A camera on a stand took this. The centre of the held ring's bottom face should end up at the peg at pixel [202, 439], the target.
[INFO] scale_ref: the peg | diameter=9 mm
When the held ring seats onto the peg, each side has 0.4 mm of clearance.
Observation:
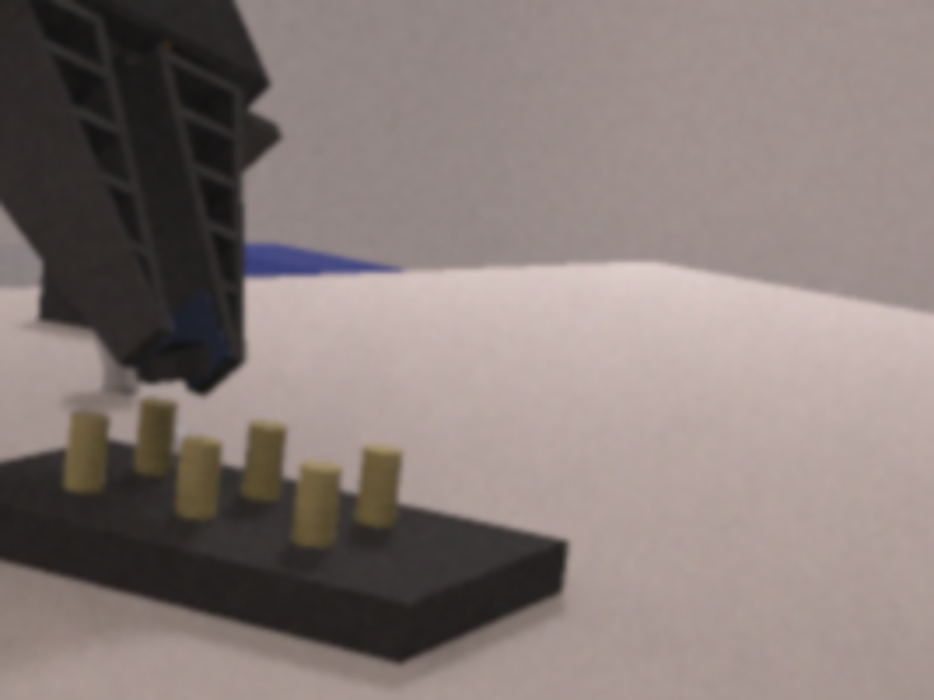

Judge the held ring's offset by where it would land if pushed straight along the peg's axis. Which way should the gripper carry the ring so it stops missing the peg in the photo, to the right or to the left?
It should carry it to the right.

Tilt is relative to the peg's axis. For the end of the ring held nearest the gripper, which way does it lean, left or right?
left
